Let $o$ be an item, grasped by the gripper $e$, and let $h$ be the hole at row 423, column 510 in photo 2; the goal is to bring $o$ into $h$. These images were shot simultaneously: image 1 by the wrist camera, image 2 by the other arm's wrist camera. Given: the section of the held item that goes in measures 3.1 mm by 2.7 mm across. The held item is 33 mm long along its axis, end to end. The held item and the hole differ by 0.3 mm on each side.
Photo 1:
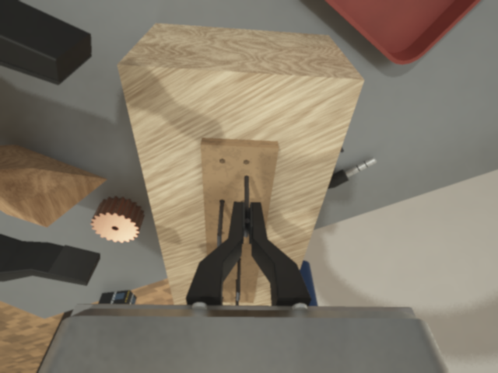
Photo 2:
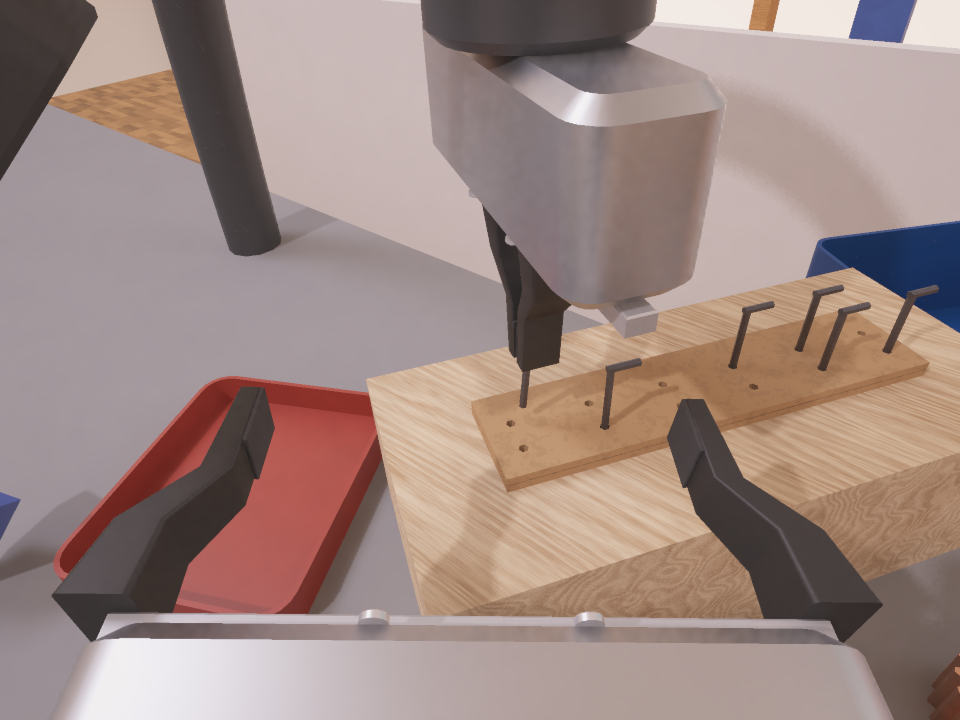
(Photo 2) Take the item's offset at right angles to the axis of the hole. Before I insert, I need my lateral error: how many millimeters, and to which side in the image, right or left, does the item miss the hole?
5 mm, right
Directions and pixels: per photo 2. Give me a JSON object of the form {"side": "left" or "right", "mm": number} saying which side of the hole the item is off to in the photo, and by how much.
{"side": "right", "mm": 5}
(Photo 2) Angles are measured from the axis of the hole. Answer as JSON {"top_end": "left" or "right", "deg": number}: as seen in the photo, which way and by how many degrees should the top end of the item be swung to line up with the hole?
{"top_end": "left", "deg": 5}
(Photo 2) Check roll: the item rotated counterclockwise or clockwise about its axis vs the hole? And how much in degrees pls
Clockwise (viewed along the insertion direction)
Can't tell exactly from this view: probably between 31° clockwise and 10° counterclockwise. A closer look or another angle would help.
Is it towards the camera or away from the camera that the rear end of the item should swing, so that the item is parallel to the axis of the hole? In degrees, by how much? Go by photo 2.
towards, 2°
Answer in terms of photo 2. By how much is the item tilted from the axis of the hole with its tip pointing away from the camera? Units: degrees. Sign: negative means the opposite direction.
-2
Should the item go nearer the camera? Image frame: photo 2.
Yes
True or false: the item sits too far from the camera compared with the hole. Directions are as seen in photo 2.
True
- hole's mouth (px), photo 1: [246, 162]
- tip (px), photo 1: [246, 176]
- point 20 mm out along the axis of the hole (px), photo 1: [246, 185]
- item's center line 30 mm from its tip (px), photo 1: [247, 219]
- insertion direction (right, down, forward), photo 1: [-0.01, -0.67, 0.74]
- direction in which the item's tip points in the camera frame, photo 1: [-0.01, -0.73, 0.68]
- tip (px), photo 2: [522, 406]
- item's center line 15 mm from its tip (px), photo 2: [526, 374]
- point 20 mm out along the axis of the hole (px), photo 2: [510, 383]
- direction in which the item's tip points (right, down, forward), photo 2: [-0.04, 0.80, 0.60]
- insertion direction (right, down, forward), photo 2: [0.05, 0.78, 0.62]
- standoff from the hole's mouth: 7 mm
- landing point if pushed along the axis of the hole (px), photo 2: [522, 419]
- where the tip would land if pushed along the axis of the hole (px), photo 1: [246, 169]
